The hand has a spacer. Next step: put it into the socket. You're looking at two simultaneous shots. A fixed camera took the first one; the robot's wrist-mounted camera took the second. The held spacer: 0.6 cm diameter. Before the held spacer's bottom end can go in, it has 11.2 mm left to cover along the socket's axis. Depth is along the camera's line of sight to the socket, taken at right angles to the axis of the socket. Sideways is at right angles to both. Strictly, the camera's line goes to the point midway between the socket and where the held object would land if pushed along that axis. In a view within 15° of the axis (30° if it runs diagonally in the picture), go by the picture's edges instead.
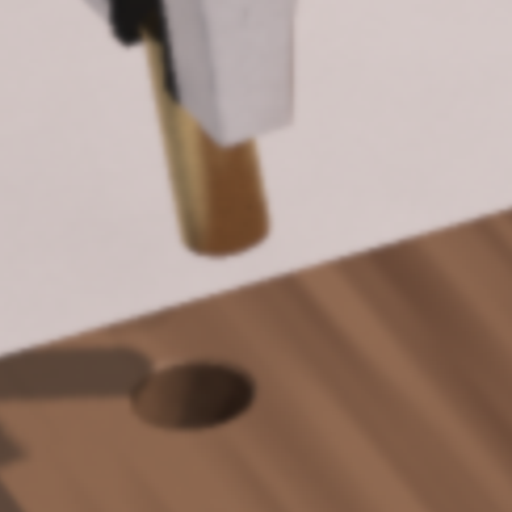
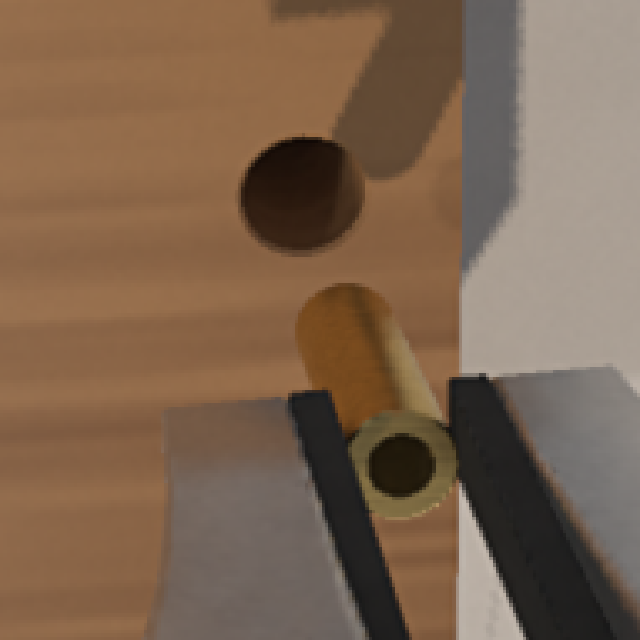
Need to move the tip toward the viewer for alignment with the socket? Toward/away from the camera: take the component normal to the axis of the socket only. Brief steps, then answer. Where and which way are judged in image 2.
Image 2: tip at [345, 331], socket at [304, 195]
Image 1: tip at [225, 230], socket at [190, 393]
Let g be the gap along the axis, d the offset away from image 2's camera, and s the offset to the right in image 2
s ≈ -0.5 mm
In image 2 it looks 8.2 mm out along the axis: 0.45 g + 0.89 d = 8.2
In image 1 it looks 10.3 mm out along the axis: 0.83 g + 0.34 d + 0.44 s = 10.3
Solving: g = 11.2 mm, d = 3.5 mm
So: Yes
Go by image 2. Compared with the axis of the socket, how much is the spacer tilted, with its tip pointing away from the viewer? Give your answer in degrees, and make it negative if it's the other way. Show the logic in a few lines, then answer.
If it were straight, the spacer would be seen about 31° from end-on
It's seen about 26° from end-on
Its rear end leans 31 - 26 = 5° toward the viewer, so its tip points away from the viewer
So: 5
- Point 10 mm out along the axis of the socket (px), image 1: [179, 264]
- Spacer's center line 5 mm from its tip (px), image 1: [214, 167]
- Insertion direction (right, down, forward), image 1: [0.08, 0.85, 0.52]
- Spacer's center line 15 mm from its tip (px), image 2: [395, 451]
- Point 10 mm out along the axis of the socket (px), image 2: [331, 267]
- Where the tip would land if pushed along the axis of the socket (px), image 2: [314, 245]
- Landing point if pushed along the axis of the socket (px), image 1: [237, 373]
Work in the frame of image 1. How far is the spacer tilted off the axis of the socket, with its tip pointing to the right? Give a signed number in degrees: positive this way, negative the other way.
5
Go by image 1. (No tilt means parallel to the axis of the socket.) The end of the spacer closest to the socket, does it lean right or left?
It leans right.
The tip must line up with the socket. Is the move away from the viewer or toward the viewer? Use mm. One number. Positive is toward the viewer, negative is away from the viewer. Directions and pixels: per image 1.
1.8
